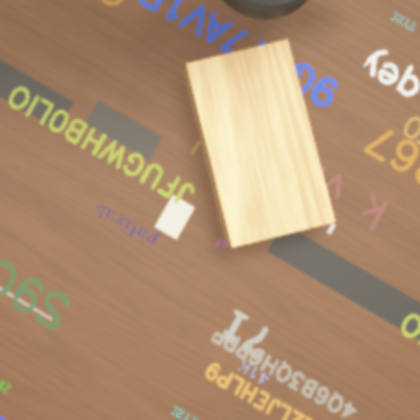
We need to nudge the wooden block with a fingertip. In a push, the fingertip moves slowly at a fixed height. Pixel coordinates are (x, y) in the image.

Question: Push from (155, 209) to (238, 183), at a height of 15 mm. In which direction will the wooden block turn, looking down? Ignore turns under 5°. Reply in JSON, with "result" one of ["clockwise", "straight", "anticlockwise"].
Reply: {"result": "anticlockwise"}
